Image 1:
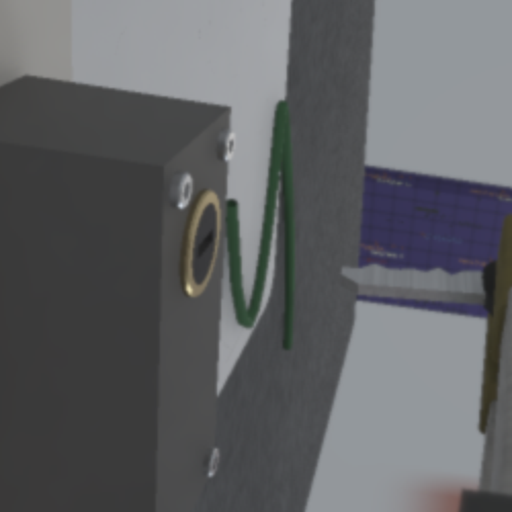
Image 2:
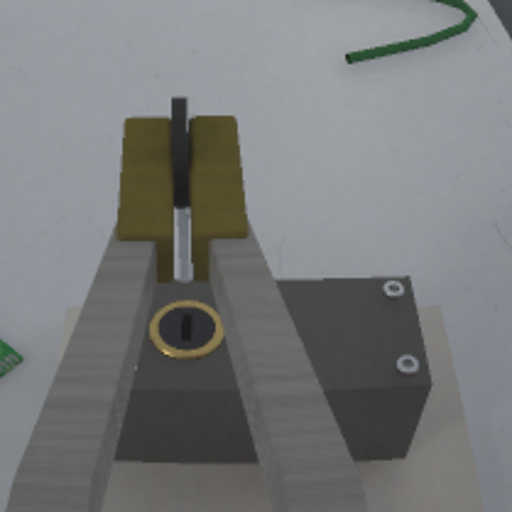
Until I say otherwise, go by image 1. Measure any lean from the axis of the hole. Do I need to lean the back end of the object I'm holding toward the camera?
Yes.
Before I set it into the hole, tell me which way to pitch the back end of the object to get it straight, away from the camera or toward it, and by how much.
Toward the camera by 5°
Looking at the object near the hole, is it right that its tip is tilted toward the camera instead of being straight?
Yes
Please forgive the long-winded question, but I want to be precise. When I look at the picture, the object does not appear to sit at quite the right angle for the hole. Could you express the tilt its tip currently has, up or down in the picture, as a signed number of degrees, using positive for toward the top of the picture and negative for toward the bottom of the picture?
-3°
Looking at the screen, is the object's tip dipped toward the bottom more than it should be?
Yes
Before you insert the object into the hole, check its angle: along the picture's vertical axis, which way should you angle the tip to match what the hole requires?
Up
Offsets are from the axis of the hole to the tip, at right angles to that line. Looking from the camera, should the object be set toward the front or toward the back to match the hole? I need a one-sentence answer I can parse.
It should be set toward the back.
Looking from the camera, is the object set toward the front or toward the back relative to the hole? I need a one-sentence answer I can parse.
It is set toward the front.
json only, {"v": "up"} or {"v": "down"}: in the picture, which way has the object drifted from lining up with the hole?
{"v": "down"}
